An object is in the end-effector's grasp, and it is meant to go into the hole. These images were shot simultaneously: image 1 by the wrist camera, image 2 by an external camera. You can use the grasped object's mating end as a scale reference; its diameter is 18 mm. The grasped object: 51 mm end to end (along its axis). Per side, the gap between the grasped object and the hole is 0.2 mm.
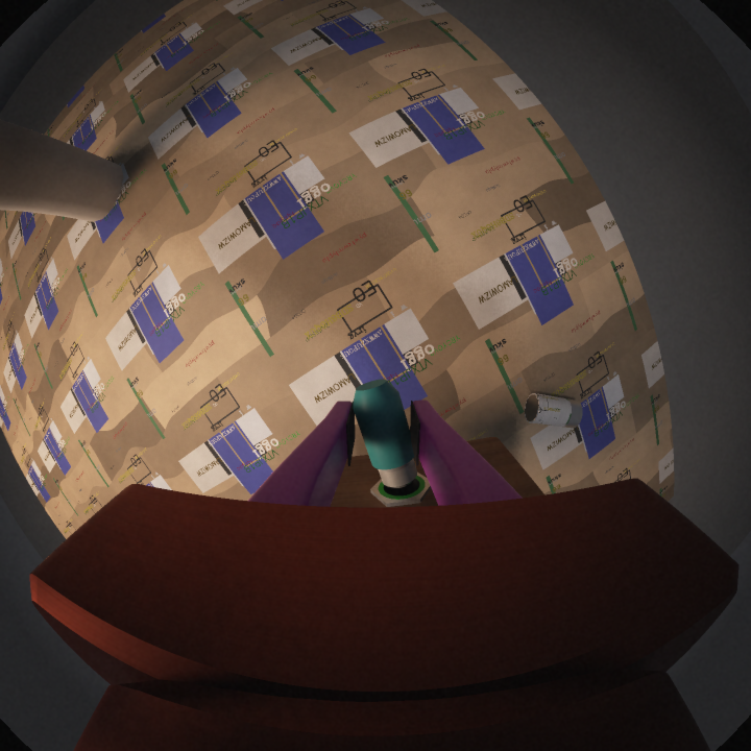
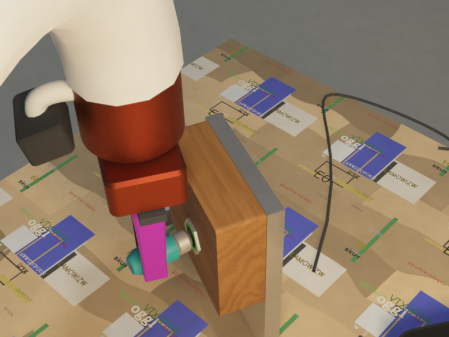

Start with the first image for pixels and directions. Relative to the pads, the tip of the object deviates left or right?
Right
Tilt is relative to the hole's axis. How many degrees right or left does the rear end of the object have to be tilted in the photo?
8.8° right.
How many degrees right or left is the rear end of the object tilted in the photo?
8.8° left.
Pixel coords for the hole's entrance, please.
[401, 485]
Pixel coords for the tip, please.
[401, 480]
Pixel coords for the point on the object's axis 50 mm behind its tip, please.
[372, 387]
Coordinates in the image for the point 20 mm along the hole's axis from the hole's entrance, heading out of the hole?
[397, 450]
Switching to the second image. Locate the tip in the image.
[188, 238]
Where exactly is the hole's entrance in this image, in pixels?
[191, 236]
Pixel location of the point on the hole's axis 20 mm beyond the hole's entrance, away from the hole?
[167, 244]
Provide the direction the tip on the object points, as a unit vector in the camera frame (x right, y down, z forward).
[0.85, -0.37, 0.37]
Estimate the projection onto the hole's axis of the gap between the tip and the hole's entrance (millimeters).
2.2 mm
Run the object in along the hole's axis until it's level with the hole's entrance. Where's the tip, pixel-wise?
[191, 237]
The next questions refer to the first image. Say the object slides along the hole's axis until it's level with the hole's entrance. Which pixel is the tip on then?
[401, 484]
